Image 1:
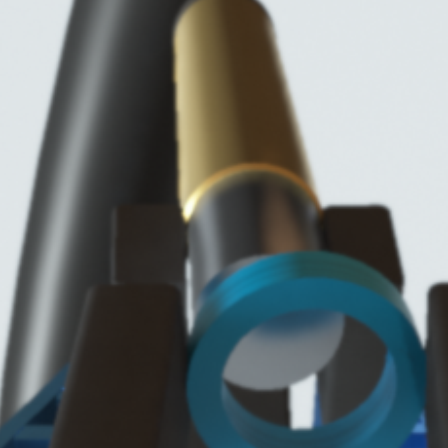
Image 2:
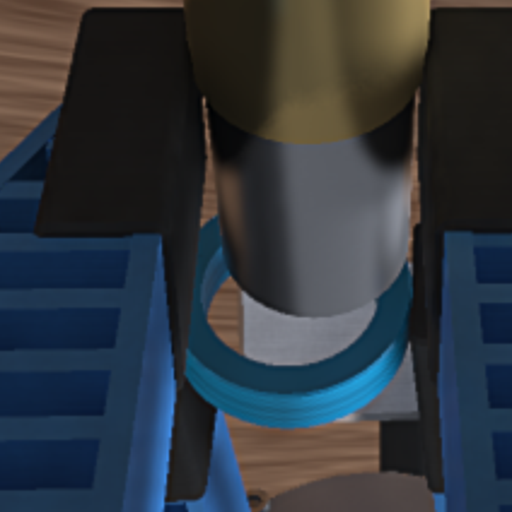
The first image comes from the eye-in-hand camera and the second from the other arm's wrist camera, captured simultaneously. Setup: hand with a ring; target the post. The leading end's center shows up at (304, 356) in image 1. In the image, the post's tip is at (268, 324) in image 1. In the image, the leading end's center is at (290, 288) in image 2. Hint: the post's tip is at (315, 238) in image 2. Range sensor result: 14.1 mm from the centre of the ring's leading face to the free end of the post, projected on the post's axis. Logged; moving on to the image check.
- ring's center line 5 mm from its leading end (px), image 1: (308, 378)
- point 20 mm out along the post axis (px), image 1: (281, 409)
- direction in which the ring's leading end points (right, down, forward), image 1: [-0.17, -0.50, 0.85]
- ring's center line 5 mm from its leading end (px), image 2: (292, 313)
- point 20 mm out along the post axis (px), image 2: (319, 343)
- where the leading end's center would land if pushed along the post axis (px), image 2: (286, 211)
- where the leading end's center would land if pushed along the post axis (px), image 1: (293, 299)

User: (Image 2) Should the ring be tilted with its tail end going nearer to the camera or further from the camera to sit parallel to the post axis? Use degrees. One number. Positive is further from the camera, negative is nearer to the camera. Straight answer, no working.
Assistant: 0

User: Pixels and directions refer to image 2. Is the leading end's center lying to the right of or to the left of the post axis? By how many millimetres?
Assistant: left, 3 mm

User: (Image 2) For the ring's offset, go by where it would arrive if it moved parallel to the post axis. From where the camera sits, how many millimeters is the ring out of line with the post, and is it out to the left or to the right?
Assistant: 3 mm, to the left

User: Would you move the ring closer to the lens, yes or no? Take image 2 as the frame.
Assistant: Yes

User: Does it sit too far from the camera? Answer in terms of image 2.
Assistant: Yes.
